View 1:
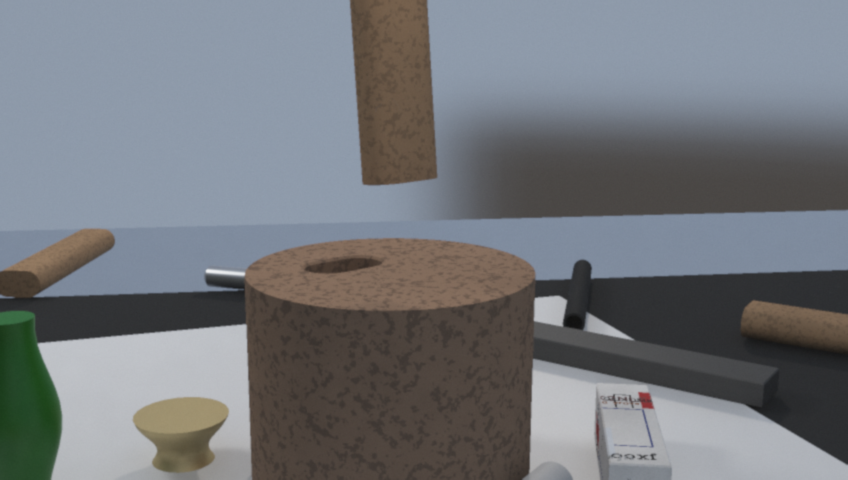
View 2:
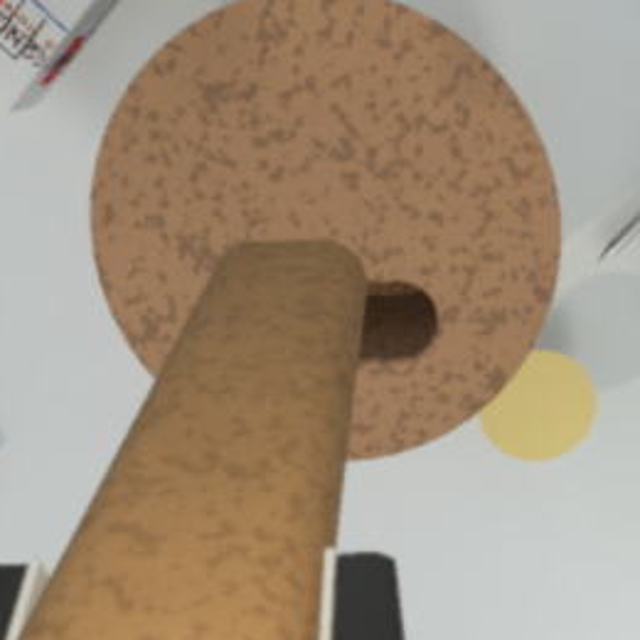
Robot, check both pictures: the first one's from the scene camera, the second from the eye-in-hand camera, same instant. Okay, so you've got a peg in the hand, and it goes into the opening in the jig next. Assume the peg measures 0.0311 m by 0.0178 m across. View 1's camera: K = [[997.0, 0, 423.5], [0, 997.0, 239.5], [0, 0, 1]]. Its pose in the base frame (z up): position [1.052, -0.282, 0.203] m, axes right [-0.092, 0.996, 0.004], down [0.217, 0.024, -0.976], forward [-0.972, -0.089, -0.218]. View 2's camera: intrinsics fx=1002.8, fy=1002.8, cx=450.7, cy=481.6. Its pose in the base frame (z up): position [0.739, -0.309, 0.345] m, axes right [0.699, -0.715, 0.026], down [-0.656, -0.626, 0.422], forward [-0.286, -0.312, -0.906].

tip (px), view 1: [400, 180]
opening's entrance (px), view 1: [343, 264]
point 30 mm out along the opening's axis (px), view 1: [342, 187]
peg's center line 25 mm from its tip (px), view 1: [396, 113]
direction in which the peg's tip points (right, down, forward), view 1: [0.06, 0.99, 0.15]
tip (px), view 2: [290, 283]
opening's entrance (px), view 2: [370, 322]
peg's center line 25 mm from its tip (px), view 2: [276, 329]
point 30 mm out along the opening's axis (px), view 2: [364, 361]
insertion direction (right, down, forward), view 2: [-0.03, -0.42, 0.91]
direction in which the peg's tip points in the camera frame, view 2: [-0.03, -0.50, 0.86]
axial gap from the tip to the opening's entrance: 34 mm
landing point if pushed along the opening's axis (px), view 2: [307, 248]
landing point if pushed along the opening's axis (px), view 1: [400, 267]

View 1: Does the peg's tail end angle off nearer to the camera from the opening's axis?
no

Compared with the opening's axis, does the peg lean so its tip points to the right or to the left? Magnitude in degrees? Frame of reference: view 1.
3° right

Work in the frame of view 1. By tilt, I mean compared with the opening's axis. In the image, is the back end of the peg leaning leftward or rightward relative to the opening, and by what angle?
Leftward, 3°

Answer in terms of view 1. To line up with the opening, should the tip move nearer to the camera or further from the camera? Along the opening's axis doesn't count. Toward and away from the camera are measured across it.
further

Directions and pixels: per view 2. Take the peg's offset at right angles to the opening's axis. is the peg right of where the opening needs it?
no

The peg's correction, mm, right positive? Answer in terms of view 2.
14 mm
